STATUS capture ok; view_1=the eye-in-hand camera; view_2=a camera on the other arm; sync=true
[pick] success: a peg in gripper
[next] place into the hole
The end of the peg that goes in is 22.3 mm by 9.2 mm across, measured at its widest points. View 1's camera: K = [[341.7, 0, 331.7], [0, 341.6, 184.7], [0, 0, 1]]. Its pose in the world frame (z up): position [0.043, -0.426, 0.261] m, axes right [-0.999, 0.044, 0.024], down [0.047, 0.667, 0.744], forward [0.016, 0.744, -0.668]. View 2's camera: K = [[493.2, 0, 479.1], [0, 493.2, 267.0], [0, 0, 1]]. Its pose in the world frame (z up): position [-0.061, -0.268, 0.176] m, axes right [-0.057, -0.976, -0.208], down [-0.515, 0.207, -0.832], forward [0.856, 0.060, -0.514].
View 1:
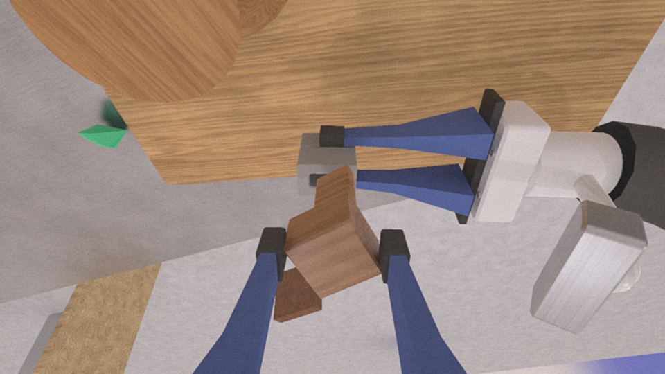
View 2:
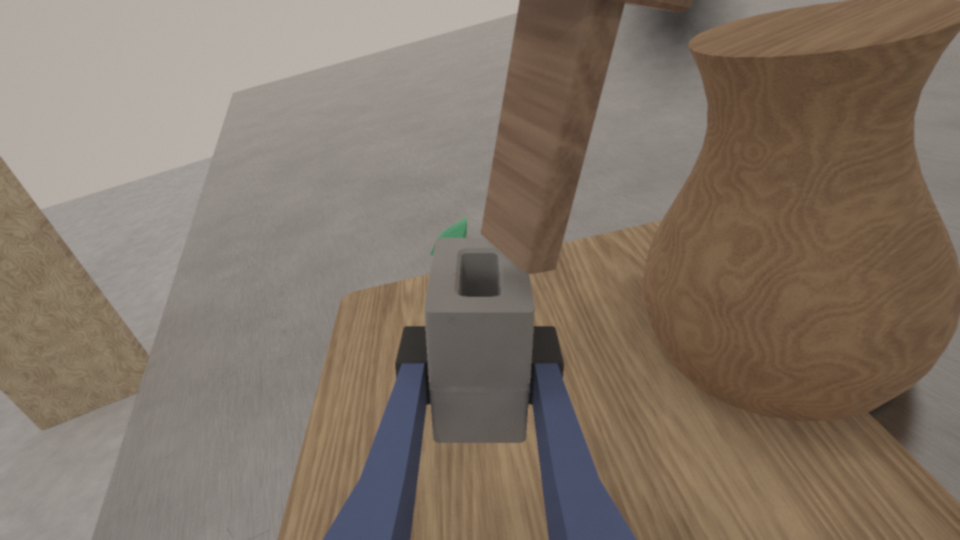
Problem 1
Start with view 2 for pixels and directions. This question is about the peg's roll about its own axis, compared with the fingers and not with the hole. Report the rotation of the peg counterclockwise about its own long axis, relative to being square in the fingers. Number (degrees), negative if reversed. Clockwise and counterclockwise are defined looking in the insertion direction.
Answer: 30
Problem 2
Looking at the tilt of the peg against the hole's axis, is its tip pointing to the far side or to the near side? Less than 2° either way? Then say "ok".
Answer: ok
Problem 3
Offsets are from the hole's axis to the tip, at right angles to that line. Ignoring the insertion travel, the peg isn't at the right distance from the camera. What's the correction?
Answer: Move it farther from the camera.
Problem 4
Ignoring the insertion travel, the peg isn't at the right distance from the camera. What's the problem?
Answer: It's too close to the camera.
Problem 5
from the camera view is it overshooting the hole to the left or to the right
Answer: to the right
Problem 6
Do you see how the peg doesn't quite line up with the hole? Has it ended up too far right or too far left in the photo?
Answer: It's ended up too far right.
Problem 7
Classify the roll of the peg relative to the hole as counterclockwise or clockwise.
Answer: counterclockwise
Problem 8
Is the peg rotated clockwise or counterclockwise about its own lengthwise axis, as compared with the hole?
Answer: counterclockwise
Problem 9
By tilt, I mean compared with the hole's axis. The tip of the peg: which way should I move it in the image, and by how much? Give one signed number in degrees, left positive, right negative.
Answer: -9°
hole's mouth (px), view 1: [326, 181]
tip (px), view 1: [335, 177]
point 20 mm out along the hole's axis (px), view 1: [326, 200]
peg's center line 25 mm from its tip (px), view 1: [334, 197]
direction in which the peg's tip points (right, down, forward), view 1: [0.01, -0.46, 0.89]
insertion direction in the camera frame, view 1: [0.01, -0.59, 0.81]
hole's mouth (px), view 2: [479, 270]
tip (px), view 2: [516, 249]
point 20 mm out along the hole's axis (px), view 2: [479, 199]
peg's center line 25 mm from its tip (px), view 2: [537, 150]
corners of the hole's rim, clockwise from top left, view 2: [461, 249], [497, 249], [501, 294], [458, 294]
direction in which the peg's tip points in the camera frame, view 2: [-0.15, 0.86, 0.49]
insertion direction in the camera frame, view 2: [0.00, 0.87, 0.49]
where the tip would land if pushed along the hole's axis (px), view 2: [515, 280]
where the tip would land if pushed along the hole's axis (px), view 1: [335, 169]
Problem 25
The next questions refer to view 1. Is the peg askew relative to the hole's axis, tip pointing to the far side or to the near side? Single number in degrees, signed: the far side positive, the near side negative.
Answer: 9
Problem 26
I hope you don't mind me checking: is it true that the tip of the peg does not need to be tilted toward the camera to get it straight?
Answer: No
